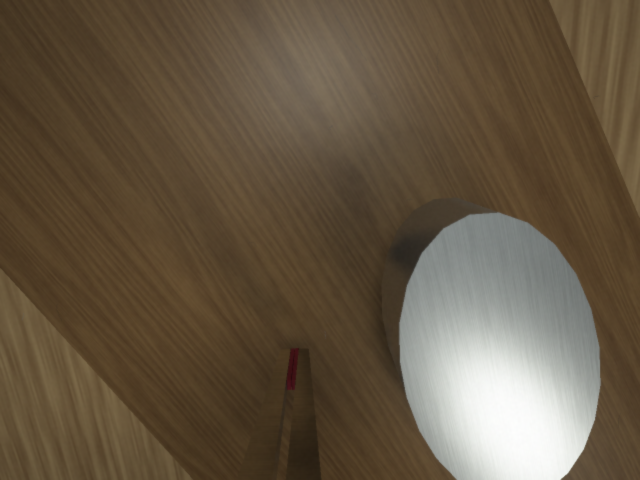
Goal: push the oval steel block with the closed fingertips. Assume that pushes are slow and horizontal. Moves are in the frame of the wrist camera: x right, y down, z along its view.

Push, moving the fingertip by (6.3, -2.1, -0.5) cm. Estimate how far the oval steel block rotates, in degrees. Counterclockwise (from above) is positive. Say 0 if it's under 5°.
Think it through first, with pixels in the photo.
The push goes from (295, 352) to (432, 309).
In the photo, it goes mostly right.
The center of mass is at (479, 345). Projected to the push's height, it's at (475, 340).
The push's line passes above the center of mass.
Pushing right, above the center of mass, turns it clockwise.
Answer: -17
